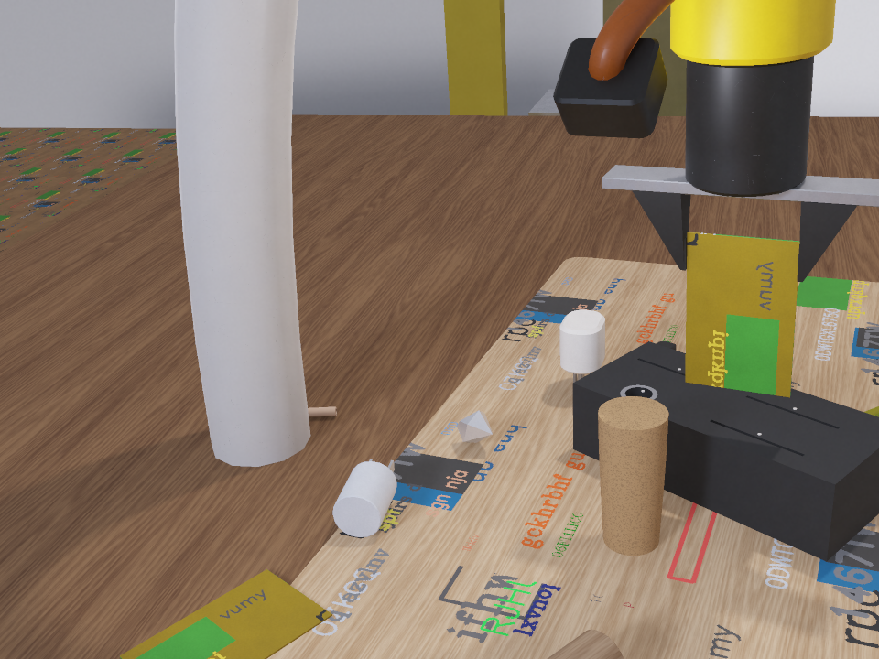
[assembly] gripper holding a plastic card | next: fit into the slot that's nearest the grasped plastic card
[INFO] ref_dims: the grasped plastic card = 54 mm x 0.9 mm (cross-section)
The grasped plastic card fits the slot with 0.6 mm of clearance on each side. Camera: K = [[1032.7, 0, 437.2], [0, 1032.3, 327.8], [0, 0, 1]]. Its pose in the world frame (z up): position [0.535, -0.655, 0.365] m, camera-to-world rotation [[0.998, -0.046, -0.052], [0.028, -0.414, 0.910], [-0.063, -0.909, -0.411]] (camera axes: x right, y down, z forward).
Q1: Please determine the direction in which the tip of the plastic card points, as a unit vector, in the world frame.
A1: [0.03, 0.03, -1.00]
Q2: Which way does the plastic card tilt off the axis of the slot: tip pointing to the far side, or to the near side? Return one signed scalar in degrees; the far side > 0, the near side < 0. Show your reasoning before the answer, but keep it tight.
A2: Tip at (736, 389)
50 mm back along its center line: (740, 303)
If it were straight, that would be at (742, 301)
The difference has a component of 1.4 px to the near side
At about 0.78 px/mm, that's 1.4 / 0.78 = 1.8 mm
Its top leans asin(1.8 / 50) = 2° that way, so its tip points to the far side
=> +2
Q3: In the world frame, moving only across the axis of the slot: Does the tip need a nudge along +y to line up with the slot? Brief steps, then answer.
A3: Move right ≈ 11.1 mm, along [0.96, -0.26, 0.00]
Move to the far side ≈ -4.4 mm, along [0.26, 0.96, 0.00]
y: 11.1 × -0.26 + -4.4 × 0.96 = -7.1 mm
=> no
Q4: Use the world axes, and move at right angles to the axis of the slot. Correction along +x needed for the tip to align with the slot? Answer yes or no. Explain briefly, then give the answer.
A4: Move right ≈ 11.1 mm, along [0.96, -0.26, 0.00]
Move to the far side ≈ -4.4 mm, along [0.26, 0.96, 0.00]
x: 11.1 × 0.96 + -4.4 × 0.26 = 9.5 mm
=> yes
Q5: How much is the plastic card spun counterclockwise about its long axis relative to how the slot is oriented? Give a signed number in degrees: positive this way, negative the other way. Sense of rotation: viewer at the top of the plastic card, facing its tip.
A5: +20
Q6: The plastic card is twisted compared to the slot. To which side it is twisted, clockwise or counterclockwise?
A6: Counterclockwise
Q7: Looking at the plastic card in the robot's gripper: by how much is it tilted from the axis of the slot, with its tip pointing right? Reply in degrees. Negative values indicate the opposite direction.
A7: +1
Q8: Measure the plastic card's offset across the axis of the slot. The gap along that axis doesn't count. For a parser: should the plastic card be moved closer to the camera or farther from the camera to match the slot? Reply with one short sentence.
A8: It should be moved closer to the camera.
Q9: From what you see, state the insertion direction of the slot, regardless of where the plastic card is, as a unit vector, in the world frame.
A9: [0.00, 0.00, -1.00]
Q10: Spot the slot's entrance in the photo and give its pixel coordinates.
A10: (755, 437)
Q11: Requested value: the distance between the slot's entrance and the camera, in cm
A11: 57.3 cm
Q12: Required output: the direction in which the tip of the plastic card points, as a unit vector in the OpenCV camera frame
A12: [0.09, 0.89, 0.44]
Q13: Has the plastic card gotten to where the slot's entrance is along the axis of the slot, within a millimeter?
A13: no
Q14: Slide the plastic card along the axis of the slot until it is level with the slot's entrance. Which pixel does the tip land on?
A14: (734, 431)
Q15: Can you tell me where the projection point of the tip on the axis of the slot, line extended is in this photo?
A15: (758, 395)
